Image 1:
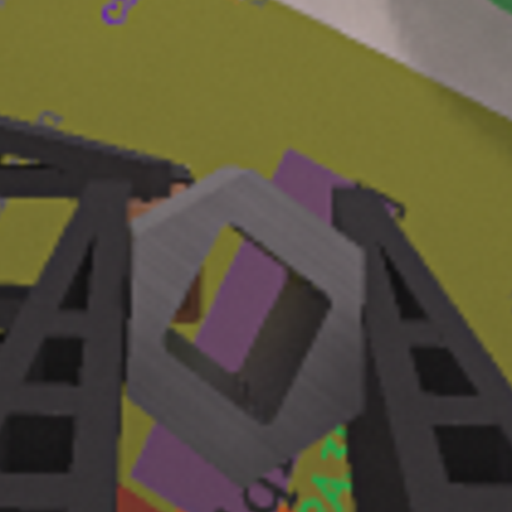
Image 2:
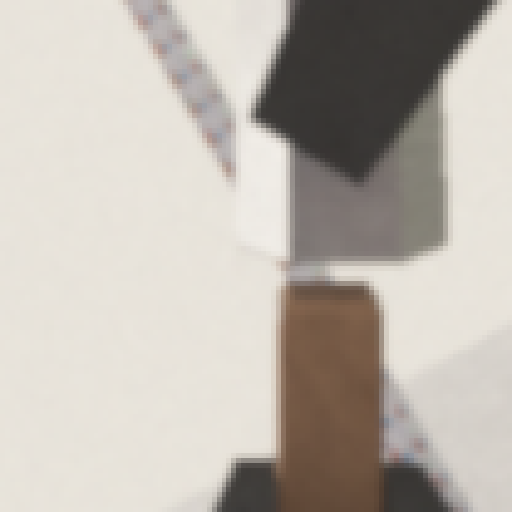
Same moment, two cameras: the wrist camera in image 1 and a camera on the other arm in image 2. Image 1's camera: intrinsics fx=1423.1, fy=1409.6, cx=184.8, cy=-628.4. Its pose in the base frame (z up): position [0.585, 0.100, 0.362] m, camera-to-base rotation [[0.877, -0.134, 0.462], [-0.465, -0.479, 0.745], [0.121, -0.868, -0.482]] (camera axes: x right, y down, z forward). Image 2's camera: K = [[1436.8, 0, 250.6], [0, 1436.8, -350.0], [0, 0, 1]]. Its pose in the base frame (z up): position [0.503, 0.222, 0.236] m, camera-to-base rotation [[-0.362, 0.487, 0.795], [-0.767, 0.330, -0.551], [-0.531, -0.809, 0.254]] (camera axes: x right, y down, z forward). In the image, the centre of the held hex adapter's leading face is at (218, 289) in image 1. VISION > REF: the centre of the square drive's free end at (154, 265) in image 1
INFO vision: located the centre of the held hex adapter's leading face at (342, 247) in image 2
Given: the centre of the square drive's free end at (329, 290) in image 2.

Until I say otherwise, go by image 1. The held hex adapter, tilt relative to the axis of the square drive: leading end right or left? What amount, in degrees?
1.5 degrees left

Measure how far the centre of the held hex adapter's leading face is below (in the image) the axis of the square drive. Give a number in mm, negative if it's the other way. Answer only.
1.8

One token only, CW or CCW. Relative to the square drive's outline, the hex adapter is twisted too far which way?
CW

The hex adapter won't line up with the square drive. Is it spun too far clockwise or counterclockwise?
It's spun 31.7° too far clockwise.

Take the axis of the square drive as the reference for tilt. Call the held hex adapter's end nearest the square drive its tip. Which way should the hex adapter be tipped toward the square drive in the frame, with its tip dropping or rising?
rising

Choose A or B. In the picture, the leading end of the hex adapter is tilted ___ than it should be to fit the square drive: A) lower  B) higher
A
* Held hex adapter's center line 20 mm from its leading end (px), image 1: (235, 308)
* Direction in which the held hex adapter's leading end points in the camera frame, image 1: [-0.05, 0.49, 0.87]
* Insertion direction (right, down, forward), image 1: [-0.02, 0.47, 0.88]
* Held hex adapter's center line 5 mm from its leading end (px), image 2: (341, 192)
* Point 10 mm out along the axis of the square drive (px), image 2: (330, 176)
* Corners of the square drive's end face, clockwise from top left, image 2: (285, 279), (368, 281), (375, 301), (287, 299)
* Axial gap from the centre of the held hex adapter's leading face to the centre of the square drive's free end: 2.6 mm
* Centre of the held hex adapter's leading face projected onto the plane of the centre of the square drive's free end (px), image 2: (342, 275)
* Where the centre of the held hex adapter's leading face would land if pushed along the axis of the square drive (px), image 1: (217, 286)
